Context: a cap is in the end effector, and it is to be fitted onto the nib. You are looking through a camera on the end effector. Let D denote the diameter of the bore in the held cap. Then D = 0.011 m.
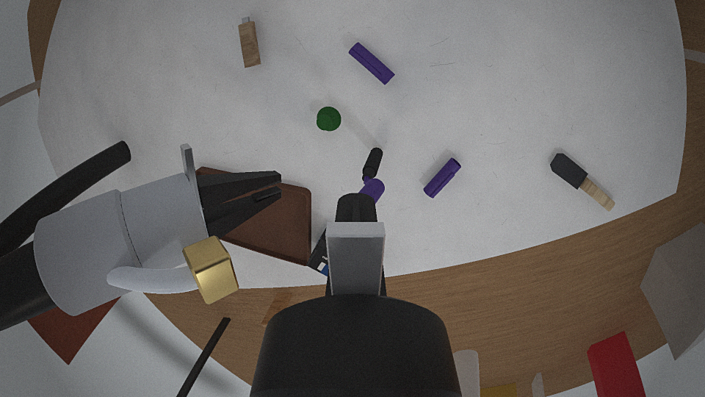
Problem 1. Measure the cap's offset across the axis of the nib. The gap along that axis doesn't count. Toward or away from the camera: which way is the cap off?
Toward the camera

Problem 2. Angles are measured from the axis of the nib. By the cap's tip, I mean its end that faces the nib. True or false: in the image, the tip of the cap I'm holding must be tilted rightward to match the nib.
False

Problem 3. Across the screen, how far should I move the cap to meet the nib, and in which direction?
8.7 mm to the left

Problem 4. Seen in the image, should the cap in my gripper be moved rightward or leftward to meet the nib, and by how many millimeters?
Leftward, 8.7 mm
